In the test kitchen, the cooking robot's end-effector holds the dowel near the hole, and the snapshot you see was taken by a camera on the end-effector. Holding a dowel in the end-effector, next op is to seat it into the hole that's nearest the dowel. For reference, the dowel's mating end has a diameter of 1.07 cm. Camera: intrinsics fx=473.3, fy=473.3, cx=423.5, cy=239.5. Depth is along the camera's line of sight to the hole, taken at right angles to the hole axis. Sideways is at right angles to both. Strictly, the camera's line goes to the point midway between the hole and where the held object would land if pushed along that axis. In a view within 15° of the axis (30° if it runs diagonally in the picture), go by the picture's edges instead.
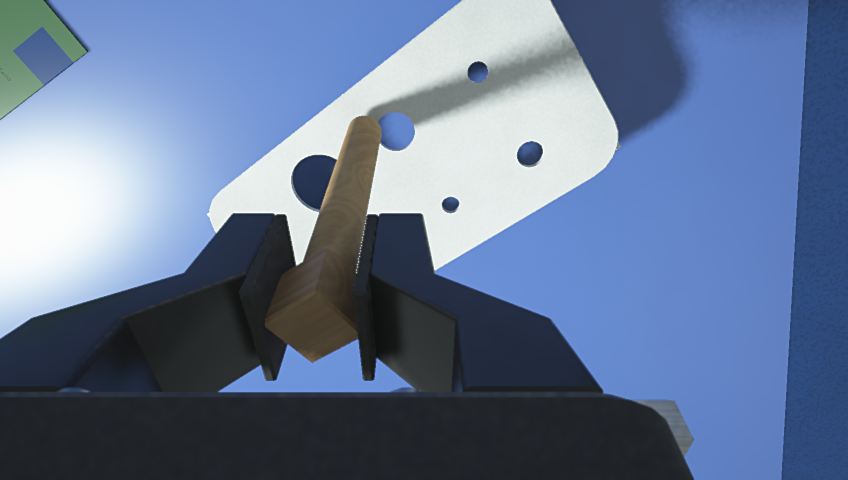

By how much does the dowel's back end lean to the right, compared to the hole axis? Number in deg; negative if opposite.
4

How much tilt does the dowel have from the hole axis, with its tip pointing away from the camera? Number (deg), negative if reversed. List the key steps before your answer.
If it were straight, the dowel would be seen about 18° from end-on
It's seen about 23° from end-on
Its back end leans 23 - 18 = 5° further from the camera, so its tip points nearer to the camera
Answer: -5

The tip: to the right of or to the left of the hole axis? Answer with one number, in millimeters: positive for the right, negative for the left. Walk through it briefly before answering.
Tip at [364, 131], hole at [395, 132]
Gap along the axis ≈ 3.8 mm
Pushed straight in, it lands at [366, 128]
Its miss has a component of 28.1 px to the left
Scale that way ≈ 3.14 px/mm
Offset = 28.1 / 3.14 = 8.9 mm
Answer: -8.9
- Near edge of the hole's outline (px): [402, 114]
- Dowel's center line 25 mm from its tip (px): [355, 167]
